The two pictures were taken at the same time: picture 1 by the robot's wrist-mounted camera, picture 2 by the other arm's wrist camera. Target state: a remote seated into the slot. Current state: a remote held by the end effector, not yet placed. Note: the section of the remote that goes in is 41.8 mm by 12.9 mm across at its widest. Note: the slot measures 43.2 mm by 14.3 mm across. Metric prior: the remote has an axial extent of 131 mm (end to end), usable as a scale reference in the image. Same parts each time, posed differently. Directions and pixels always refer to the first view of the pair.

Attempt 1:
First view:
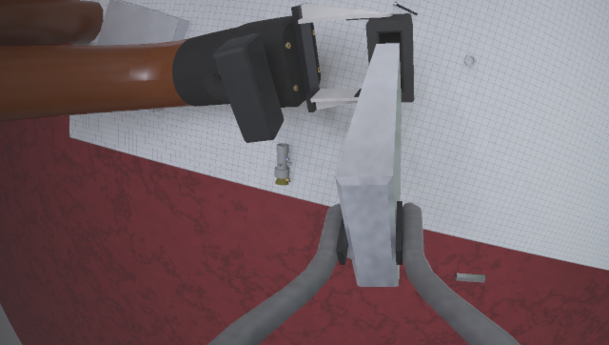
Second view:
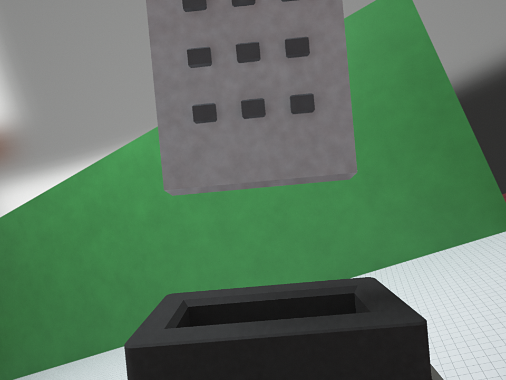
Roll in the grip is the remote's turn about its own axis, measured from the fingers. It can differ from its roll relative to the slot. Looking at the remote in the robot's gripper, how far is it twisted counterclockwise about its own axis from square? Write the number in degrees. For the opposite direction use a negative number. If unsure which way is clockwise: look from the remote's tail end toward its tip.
0

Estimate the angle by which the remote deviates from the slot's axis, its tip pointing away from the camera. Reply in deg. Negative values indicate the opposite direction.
0

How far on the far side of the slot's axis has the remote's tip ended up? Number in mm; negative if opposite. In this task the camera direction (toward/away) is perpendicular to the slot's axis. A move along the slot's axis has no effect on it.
0

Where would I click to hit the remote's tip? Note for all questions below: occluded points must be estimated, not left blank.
x=389, y=76

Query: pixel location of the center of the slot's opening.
x=391, y=63

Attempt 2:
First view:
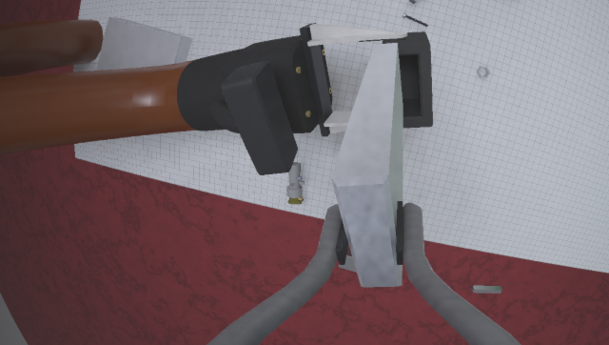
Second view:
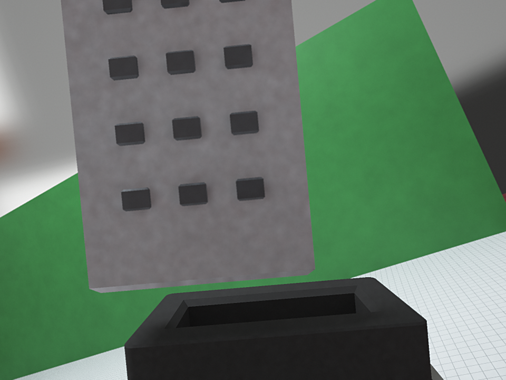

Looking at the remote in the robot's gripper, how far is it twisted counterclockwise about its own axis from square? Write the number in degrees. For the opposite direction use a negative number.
3

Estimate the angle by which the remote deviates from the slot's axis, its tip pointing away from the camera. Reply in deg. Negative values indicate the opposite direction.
0

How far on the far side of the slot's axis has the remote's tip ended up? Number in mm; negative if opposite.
-11

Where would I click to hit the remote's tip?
x=389, y=76

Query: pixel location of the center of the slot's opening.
x=408, y=88

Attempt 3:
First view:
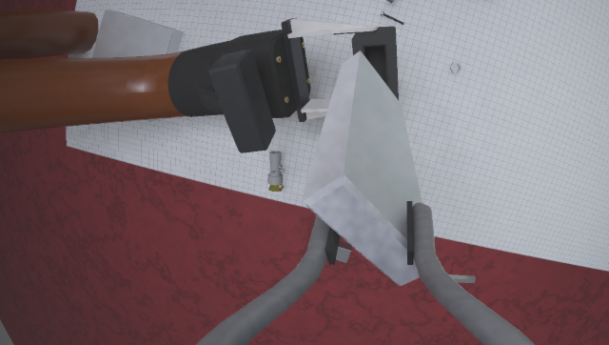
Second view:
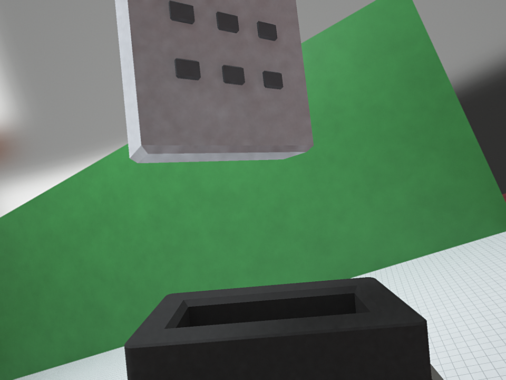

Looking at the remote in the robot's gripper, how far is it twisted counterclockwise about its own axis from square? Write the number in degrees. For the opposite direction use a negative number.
32

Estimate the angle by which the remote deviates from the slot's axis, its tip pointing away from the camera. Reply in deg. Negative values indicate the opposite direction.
2

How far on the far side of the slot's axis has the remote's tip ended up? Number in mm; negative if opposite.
-7

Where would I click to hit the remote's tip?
x=372, y=83

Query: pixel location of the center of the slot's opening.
x=376, y=75
